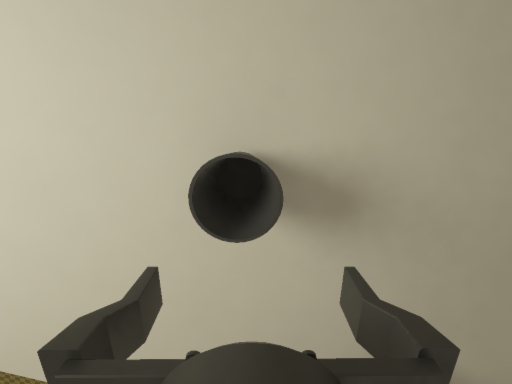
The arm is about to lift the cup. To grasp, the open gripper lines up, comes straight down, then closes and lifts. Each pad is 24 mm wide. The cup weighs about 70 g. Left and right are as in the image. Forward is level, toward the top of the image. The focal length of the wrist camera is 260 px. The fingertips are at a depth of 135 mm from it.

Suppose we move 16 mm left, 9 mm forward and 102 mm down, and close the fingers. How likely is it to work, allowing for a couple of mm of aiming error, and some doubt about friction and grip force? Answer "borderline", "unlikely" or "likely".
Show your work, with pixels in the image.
Open fingertips: (180, 201) and (287, 201)
Their height above the table: 92 mm
Way in: clear.
Between the pads: nothing. They close 6 mm short of it.
Answer: unlikely
